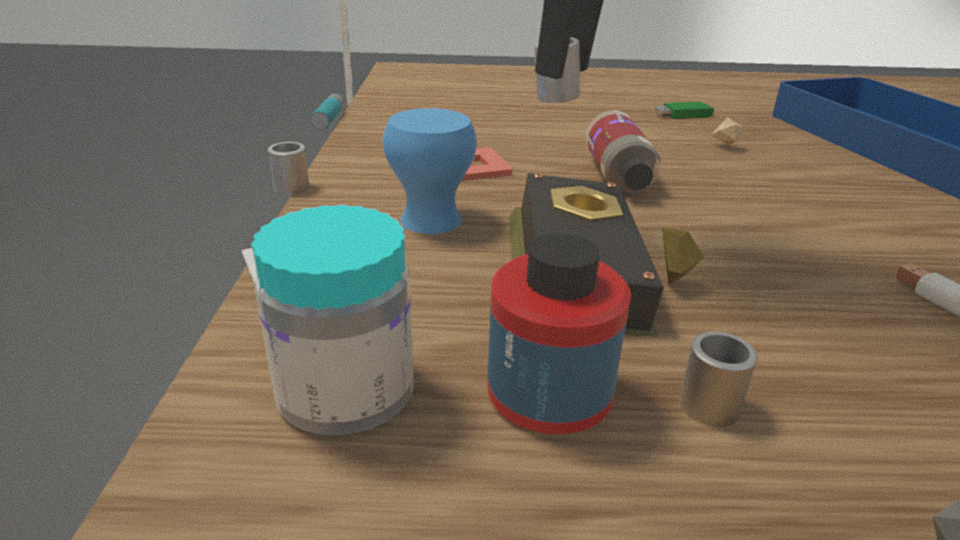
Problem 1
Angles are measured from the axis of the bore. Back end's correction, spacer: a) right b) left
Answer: a

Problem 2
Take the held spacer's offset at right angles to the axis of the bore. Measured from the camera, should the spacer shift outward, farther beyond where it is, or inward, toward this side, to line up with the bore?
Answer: Inward

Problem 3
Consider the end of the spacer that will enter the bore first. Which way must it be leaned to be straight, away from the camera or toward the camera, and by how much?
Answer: Toward the camera, 4°

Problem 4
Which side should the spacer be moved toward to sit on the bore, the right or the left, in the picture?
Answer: right
